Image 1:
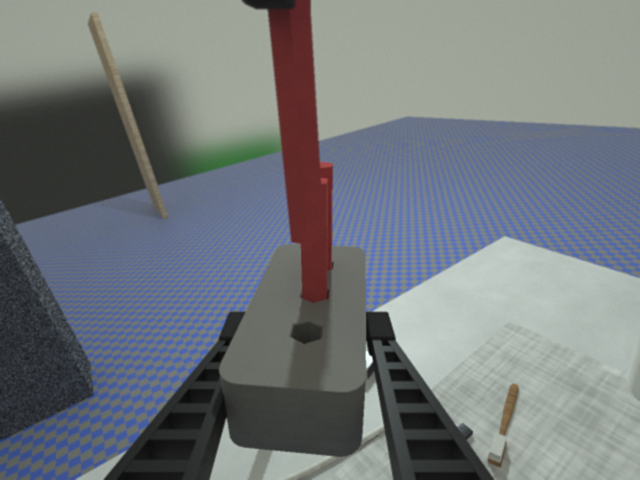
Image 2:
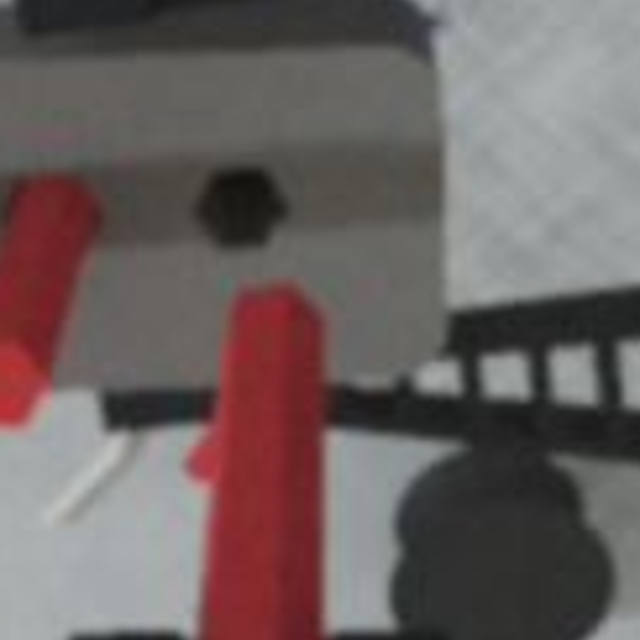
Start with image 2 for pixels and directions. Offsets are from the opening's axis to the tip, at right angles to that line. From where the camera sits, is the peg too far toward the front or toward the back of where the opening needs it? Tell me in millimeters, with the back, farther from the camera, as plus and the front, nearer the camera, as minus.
-2 mm
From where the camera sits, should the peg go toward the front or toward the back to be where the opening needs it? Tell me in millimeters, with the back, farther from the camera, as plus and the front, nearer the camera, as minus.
+2 mm
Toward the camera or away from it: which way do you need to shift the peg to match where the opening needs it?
Away
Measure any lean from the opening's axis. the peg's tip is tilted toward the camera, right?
yes
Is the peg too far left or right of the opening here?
right
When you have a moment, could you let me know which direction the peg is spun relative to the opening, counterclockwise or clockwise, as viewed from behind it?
Counterclockwise
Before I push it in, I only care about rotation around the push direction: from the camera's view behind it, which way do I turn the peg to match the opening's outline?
Clockwise
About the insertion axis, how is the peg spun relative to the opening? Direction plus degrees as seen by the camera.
CCW 11°
